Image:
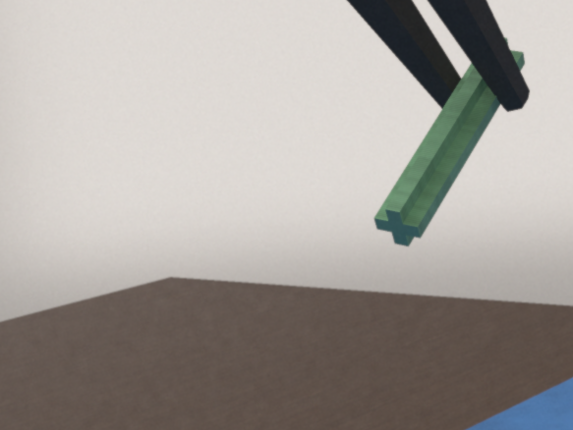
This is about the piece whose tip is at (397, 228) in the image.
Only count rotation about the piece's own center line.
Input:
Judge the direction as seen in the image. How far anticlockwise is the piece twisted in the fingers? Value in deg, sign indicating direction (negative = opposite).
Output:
-25

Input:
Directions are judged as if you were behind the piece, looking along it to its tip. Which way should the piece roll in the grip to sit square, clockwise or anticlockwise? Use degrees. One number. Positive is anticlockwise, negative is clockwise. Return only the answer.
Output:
-25

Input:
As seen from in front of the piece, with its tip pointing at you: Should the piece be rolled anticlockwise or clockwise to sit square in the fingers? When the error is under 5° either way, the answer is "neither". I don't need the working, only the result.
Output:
Anticlockwise
